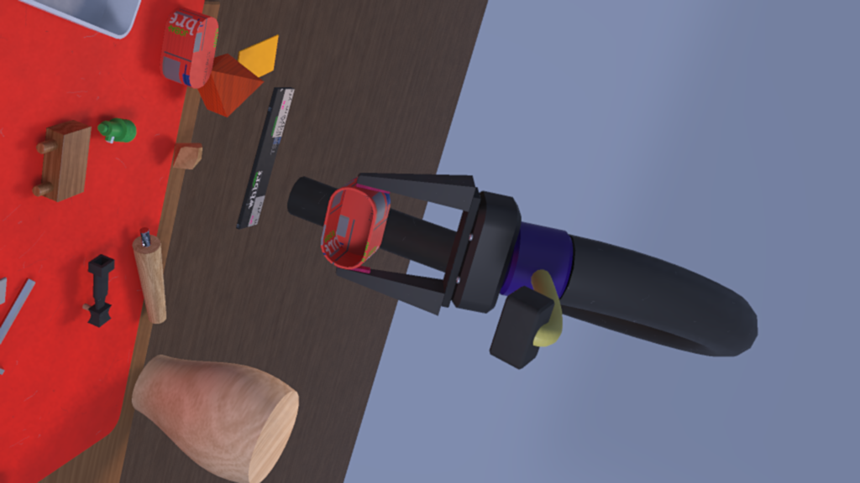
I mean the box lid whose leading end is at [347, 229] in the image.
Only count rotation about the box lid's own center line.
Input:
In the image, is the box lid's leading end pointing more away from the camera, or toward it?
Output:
Toward
